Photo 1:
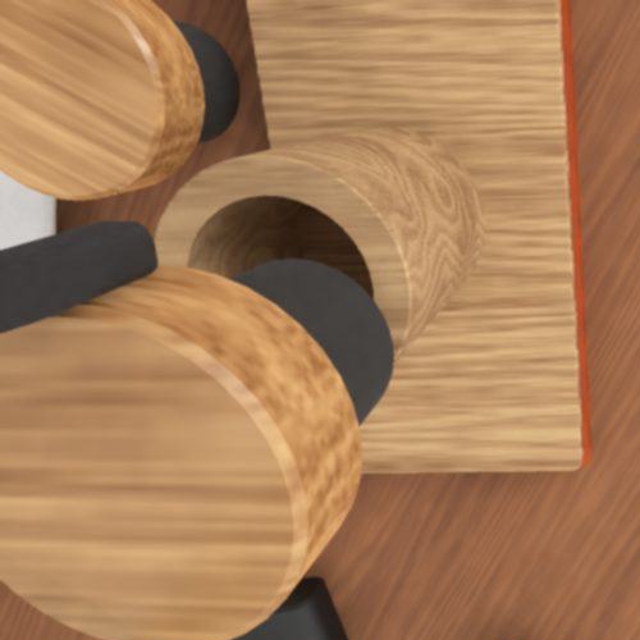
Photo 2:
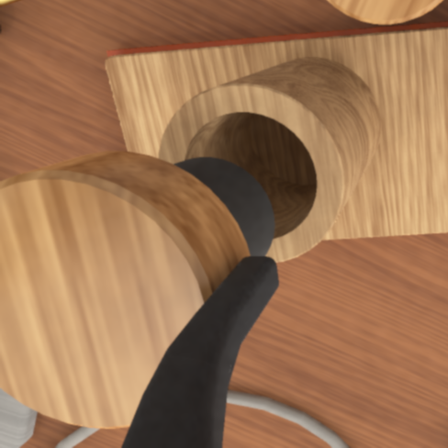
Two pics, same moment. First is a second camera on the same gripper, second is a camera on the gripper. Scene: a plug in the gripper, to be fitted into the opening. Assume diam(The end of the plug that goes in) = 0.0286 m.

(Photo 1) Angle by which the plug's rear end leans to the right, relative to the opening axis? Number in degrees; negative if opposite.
-4
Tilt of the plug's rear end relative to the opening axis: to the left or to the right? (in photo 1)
left
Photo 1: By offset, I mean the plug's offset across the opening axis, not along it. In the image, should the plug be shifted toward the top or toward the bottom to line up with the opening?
Toward the top
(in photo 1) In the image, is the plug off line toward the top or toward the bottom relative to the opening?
Toward the bottom
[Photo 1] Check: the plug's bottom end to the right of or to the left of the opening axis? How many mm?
right, 6.4 mm
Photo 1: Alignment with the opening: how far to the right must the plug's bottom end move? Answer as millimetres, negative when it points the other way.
-6.4
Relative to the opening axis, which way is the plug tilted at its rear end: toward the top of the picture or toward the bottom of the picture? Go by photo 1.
down
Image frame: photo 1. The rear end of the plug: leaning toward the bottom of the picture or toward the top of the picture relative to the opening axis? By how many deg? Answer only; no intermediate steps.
down, 2°
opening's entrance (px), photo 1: [280, 290]
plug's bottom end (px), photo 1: [307, 345]
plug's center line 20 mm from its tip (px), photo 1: [235, 400]
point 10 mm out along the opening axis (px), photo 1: [250, 308]
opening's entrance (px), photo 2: [250, 178]
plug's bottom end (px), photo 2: [212, 219]
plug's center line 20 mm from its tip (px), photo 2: [162, 252]
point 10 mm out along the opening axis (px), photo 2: [233, 193]
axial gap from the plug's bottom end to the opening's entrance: 7.4 mm
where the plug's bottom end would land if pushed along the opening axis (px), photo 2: [226, 207]
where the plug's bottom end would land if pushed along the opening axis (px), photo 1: [325, 330]
